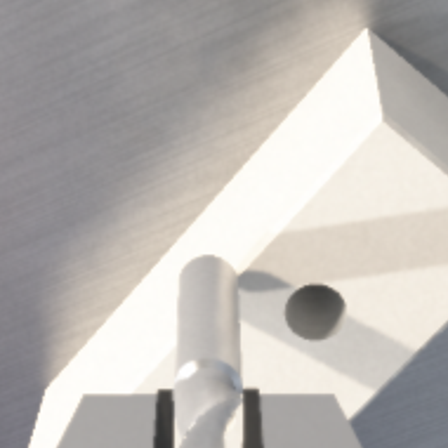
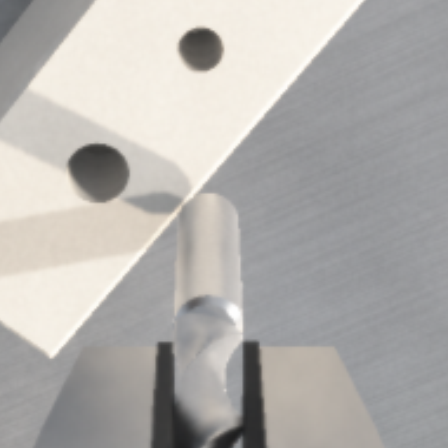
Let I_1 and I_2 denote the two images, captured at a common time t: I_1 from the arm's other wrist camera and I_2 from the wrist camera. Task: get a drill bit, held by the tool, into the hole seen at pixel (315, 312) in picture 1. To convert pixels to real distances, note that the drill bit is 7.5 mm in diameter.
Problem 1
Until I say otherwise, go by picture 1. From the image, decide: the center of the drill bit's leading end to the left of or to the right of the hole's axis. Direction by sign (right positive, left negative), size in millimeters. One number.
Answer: -13.8
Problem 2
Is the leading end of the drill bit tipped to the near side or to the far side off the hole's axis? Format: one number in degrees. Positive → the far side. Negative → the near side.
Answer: 0
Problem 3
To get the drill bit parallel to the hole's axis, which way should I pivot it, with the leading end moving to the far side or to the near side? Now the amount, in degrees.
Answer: 0°
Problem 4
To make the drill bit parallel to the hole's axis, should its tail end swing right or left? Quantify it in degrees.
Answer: 3° left
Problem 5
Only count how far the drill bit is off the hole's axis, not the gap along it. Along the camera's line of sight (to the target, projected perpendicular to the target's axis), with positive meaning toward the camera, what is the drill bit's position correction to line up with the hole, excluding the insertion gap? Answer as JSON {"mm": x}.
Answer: {"mm": -5.1}
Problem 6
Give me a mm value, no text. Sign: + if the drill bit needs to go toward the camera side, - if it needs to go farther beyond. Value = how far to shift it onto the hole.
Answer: -5.1
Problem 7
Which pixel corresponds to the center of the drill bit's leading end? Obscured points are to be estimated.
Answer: (208, 280)
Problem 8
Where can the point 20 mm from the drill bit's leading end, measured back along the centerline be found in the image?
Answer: (208, 349)
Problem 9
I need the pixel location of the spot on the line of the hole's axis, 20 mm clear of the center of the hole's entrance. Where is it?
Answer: (318, 382)
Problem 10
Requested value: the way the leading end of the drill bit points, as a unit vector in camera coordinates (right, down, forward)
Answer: [0.02, -0.48, 0.88]
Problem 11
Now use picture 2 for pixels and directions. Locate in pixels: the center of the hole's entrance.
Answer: (97, 173)
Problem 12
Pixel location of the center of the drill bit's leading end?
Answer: (208, 218)
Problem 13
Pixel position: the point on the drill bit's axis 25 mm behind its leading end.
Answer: (208, 306)
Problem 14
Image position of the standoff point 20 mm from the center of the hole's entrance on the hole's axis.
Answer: (94, 238)
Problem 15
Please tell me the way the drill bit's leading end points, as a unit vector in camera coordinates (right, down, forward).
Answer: [0.02, -0.48, 0.88]
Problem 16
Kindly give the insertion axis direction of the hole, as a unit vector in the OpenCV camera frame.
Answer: [-0.02, -0.48, 0.88]
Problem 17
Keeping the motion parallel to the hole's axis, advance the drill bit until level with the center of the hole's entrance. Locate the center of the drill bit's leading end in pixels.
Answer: (207, 210)
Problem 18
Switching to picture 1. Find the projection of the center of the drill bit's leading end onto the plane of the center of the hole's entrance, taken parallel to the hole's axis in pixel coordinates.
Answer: (208, 272)
